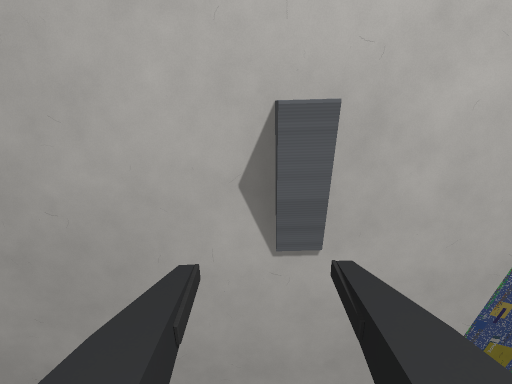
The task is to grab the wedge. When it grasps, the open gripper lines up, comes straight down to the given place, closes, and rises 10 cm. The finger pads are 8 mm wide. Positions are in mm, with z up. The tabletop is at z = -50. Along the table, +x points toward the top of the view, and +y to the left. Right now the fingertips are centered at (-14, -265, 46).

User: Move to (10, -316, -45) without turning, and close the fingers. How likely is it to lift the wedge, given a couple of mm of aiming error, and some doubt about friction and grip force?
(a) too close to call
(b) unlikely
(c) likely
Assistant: b

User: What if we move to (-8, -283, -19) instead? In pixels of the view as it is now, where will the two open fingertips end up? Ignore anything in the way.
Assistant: (245, 204) and (333, 202)

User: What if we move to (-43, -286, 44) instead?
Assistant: (246, 318) and (367, 315)

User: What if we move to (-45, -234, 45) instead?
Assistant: (142, 322) and (262, 319)

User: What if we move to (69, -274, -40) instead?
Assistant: (230, 82) and (321, 79)
